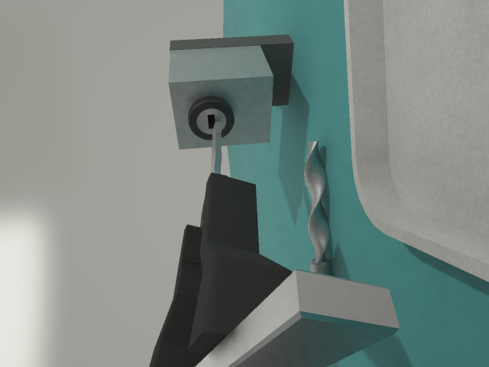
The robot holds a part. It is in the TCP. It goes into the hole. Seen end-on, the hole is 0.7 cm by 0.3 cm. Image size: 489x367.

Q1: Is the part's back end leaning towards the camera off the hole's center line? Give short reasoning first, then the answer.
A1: If it were straight, the part would be seen about 32° from end-on
It's seen about 46° from end-on
Its back end leans 46 - 32 = 14° away from the camera, so its tip points towards the camera
Final answer: no

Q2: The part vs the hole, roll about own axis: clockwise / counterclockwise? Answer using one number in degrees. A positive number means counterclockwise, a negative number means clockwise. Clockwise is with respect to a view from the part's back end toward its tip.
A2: -21

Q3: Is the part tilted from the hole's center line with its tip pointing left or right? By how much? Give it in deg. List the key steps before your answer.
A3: Tip at [217, 123]
20 mm back along its center line: [216, 161]
If it were straight, that would be at [221, 152]
The difference has a component of 6.4 px left
At about 2.6 px/mm, that's 6.4 / 2.6 = 2.5 mm
Its back end leans asin(2.5 / 20) = 7° that way, so its tip points right
Final answer: right, 7°
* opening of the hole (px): [211, 121]
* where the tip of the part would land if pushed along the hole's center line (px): [217, 121]
